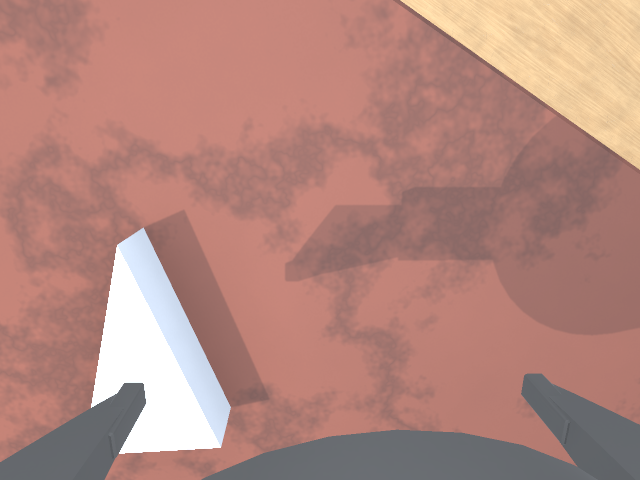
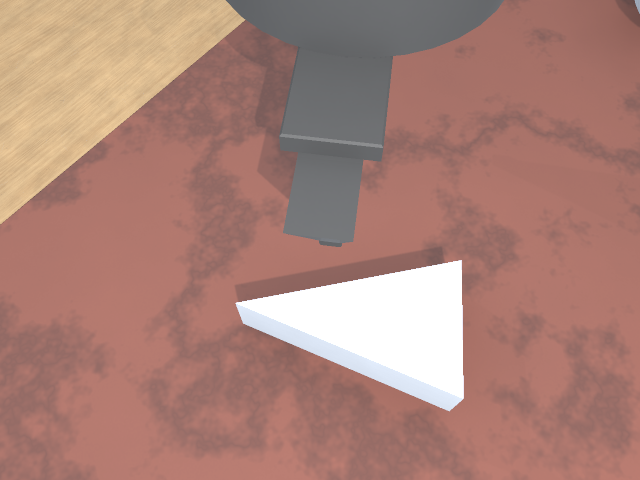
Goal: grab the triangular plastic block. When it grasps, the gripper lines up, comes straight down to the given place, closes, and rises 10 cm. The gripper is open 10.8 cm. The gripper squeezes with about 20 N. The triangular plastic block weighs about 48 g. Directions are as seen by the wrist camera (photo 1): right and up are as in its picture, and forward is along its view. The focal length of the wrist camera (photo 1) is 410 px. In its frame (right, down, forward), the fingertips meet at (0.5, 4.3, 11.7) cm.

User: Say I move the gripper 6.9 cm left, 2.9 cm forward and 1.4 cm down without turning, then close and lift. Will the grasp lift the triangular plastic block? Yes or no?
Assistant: No

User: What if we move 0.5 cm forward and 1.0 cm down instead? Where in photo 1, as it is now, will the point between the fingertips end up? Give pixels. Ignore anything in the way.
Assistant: (336, 417)
